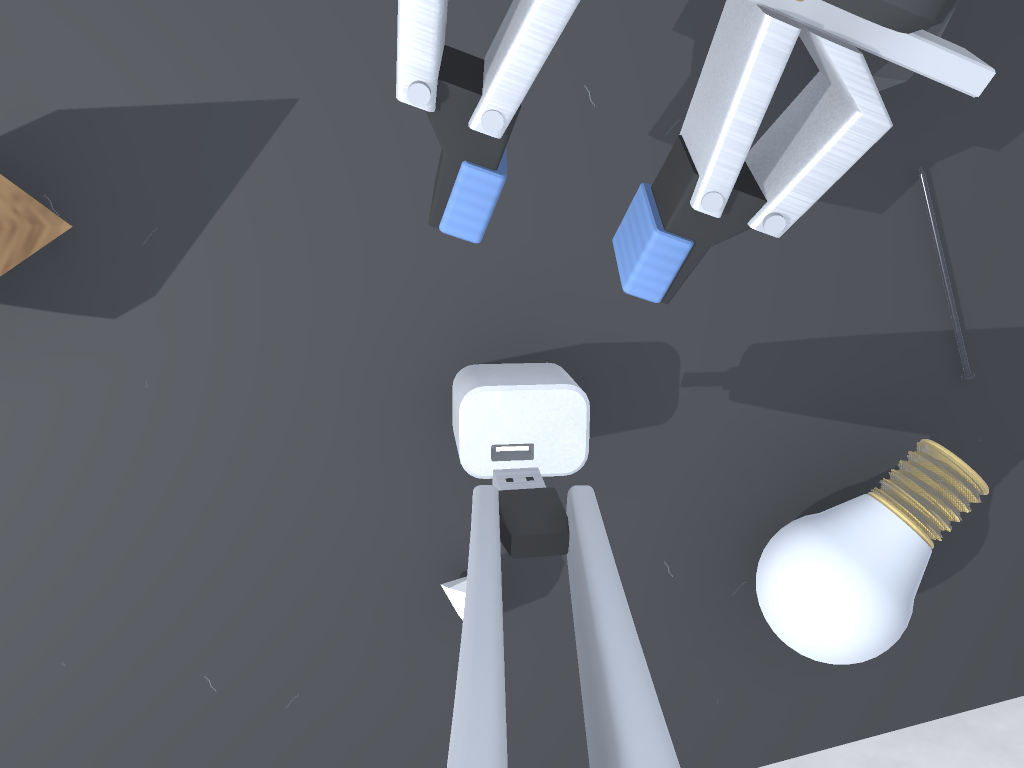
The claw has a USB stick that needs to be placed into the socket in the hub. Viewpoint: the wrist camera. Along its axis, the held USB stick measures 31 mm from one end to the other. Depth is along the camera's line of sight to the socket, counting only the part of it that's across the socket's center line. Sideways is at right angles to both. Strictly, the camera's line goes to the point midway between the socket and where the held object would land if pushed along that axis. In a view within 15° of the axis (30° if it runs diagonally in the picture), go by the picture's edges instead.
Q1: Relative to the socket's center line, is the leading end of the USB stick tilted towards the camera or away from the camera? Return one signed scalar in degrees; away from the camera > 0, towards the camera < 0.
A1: -12
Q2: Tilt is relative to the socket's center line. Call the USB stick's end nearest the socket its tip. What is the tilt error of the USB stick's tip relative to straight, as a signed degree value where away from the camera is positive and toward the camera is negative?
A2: -12°
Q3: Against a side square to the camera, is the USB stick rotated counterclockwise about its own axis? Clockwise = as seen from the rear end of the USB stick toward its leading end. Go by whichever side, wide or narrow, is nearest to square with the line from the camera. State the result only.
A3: no
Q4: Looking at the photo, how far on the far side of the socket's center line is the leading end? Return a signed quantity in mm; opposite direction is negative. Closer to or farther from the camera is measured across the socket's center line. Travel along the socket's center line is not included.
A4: -3
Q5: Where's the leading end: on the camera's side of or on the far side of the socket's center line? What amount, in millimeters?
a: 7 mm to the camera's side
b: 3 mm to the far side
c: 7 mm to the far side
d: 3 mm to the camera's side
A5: d
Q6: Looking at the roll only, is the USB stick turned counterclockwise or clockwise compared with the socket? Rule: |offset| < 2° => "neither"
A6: neither
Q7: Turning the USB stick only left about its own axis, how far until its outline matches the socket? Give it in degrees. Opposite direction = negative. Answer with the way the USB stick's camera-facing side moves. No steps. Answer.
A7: 0
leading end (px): [515, 475]
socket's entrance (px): [512, 452]
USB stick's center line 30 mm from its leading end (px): [539, 543]
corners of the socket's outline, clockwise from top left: [491, 444], [534, 443], [534, 459], [491, 461]
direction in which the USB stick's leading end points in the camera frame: [-0.17, -0.41, 0.89]
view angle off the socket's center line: 20°
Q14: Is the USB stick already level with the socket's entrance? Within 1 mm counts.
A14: no
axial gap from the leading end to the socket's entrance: 24 mm
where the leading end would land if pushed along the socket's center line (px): [503, 446]
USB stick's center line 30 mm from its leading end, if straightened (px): [533, 520]
